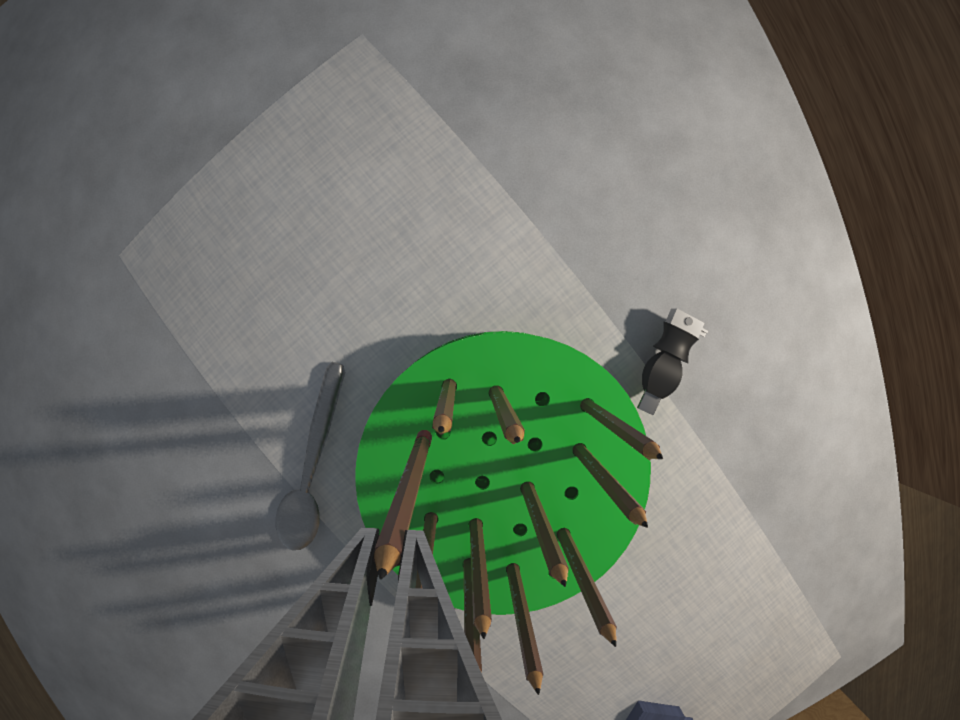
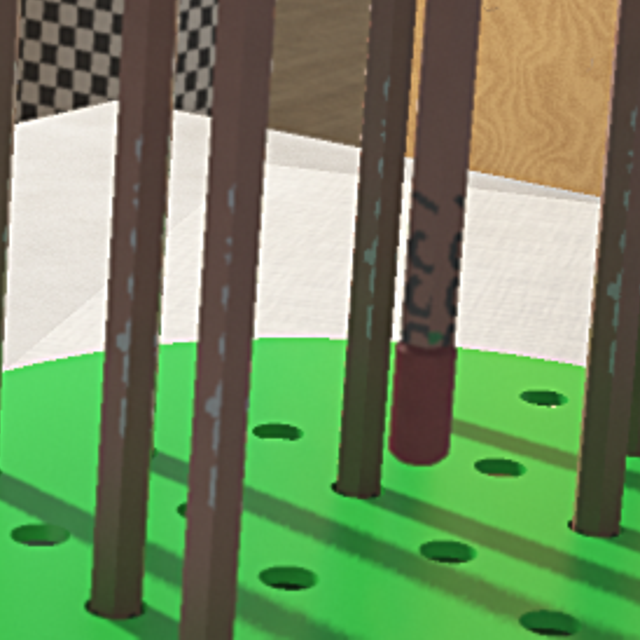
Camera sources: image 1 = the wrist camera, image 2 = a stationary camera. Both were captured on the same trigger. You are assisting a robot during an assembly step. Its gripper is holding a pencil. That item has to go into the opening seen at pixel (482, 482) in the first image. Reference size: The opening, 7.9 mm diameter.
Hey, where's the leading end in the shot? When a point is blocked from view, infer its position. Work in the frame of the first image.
(424, 436)

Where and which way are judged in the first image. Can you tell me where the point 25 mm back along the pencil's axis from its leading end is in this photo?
(420, 449)

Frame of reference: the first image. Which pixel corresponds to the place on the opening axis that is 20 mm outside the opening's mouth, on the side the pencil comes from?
(483, 494)

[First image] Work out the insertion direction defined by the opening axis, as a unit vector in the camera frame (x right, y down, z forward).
[-0.03, -0.08, 1.00]

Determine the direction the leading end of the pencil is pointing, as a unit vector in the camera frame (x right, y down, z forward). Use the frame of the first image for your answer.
[-0.03, -0.08, 1.00]

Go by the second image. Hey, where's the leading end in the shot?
(418, 458)

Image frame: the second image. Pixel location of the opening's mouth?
(448, 551)

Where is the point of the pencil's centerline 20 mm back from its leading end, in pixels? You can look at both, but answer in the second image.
(431, 288)

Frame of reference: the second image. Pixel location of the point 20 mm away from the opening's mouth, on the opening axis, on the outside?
(459, 406)

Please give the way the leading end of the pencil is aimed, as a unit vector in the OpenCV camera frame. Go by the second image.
[-0.07, 0.99, 0.15]

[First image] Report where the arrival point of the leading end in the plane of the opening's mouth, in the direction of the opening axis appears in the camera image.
(428, 425)

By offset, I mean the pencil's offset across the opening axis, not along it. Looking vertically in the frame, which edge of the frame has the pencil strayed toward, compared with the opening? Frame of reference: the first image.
The top edge

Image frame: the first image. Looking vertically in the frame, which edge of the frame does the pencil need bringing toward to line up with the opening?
The bottom edge

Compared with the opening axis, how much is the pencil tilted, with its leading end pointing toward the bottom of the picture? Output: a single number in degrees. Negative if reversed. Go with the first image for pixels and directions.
0

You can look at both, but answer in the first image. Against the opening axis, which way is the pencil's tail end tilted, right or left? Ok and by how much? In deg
0°

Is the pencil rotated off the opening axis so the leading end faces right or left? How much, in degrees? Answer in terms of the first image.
0°

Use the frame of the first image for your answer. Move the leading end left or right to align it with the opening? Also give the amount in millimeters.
right, 27.8 mm

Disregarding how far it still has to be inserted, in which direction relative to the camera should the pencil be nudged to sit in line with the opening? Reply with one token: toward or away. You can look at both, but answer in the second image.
away
